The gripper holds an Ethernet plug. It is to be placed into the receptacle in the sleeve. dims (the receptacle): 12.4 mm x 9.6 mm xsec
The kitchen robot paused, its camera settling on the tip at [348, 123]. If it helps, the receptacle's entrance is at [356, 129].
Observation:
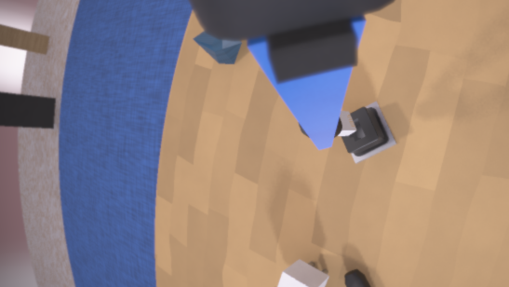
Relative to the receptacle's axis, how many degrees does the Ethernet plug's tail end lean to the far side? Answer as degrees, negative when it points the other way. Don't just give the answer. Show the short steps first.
Tip at [348, 123]
10 mm back along its center line: [337, 123]
If it were straight, that would be at [341, 121]
The difference has a component of 3.9 px to the far side
At about 1.75 px/mm, that's 3.9 / 1.75 = 2.2 mm
Its tail end leans asin(2.2 / 10) = 13° that way, so its tip points to the near side
Answer: 13

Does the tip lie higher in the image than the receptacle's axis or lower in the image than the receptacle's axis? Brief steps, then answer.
Tip at [348, 123], receptacle at [356, 129]
Gap along the axis ≈ 21.7 mm
Pushed straight in, it lands at [361, 127]
Its miss has a component of 4.0 px toward the top of the picture
Scale that way ≈ 1.63 px/mm
Offset = 4.0 / 1.63 = 2.5 mm
Answer: Higher

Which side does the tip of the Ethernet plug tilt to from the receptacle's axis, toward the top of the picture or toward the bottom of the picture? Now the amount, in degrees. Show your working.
Tip at [348, 123]
10 mm back along its center line: [337, 123]
If it were straight, that would be at [341, 121]
The difference has a component of 3.0 px toward the bottom of the picture
At about 1.92 px/mm, that's 3.0 / 1.92 = 1.6 mm
Its tail end leans asin(1.6 / 10) = 9° that way, so its tip points toward the top of the picture
Answer: Up, 9 degrees

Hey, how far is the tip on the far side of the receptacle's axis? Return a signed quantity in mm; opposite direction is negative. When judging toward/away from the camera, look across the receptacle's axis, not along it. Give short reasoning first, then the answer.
Tip at [348, 123], receptacle at [356, 129]
Gap along the axis ≈ 21.7 mm
Pushed straight in, it lands at [361, 127]
Its miss has a component of 4.3 px to the near side
Scale that way ≈ 1.52 px/mm
Offset = 4.3 / 1.52 = 2.8 mm
Answer: -2.8
